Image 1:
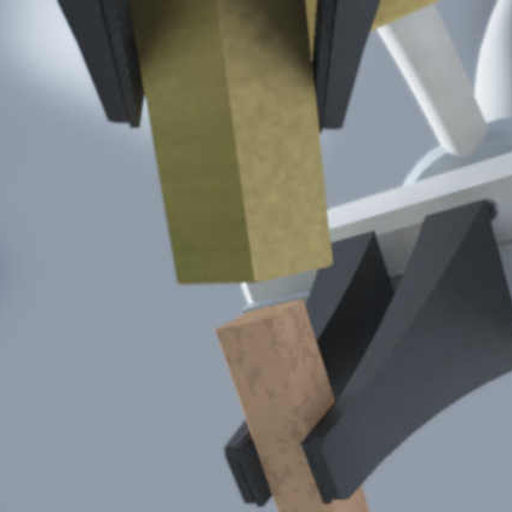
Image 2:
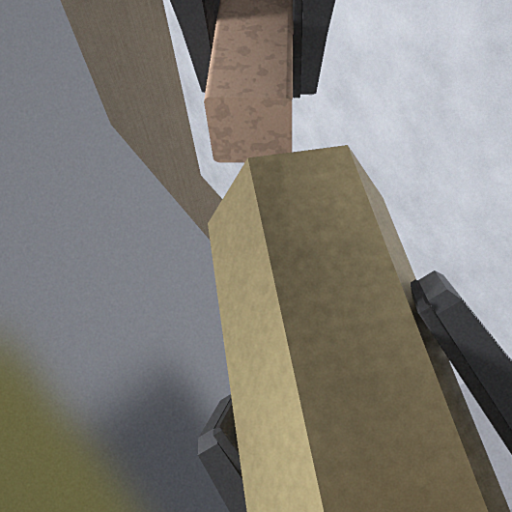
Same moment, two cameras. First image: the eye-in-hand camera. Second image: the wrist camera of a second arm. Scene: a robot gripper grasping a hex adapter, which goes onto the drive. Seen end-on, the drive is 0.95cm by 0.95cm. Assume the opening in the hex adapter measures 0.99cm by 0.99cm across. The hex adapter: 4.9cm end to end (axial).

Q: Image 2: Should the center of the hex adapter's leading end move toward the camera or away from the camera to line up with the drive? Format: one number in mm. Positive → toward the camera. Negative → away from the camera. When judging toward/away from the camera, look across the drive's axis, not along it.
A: 5.3
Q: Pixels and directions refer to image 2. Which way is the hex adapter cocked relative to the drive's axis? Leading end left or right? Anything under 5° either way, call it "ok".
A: left
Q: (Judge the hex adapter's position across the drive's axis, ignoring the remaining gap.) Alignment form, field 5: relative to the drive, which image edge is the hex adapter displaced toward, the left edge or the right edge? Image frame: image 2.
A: Right edge
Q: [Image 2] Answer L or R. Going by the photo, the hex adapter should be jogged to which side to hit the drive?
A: L
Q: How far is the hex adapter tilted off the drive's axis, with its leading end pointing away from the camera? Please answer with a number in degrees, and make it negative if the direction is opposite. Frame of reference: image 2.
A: 2
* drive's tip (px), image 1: (259, 314)
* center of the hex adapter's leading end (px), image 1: (255, 268)
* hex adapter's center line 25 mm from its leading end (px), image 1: (225, 48)
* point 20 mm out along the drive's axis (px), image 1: (211, 169)
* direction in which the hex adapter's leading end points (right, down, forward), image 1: [0.12, 0.95, 0.28]
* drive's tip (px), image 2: (250, 132)
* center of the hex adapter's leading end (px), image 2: (296, 208)
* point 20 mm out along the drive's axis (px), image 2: (239, 279)
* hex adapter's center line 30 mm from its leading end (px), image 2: (368, 472)
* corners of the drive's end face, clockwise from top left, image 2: (203, 97), (292, 98), (291, 163), (213, 162)
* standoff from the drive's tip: 6.5 mm
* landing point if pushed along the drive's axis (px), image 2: (296, 168)
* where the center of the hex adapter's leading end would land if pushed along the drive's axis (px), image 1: (272, 318)
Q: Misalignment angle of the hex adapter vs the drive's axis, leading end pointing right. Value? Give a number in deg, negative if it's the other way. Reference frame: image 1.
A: -10
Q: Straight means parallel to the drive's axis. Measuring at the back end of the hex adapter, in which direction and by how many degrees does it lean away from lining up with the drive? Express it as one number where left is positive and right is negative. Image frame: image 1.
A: -10°
